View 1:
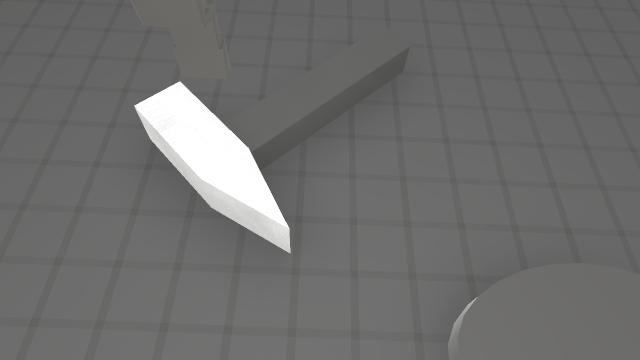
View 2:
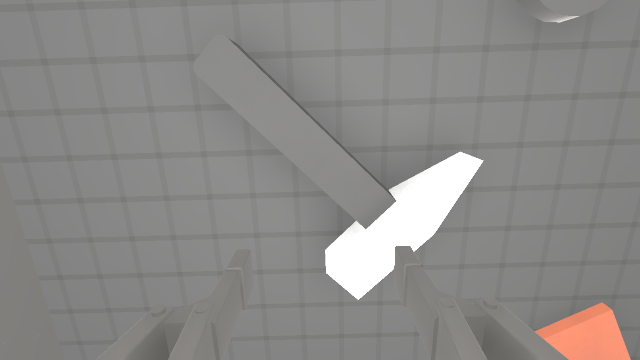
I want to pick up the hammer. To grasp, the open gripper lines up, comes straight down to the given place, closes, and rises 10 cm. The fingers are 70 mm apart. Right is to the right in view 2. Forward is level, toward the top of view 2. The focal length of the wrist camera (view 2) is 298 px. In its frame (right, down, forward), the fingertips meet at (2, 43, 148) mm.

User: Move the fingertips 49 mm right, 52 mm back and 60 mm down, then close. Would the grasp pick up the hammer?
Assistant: No.

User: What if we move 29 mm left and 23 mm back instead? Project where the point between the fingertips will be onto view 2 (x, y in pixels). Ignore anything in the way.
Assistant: (266, 306)

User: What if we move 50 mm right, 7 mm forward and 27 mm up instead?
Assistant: (449, 287)

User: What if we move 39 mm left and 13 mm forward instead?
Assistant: (242, 243)

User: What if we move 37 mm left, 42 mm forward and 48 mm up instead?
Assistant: (204, 229)

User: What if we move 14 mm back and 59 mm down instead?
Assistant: (322, 238)

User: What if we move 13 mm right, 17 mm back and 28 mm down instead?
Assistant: (344, 266)

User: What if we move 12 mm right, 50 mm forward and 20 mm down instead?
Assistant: (346, 159)
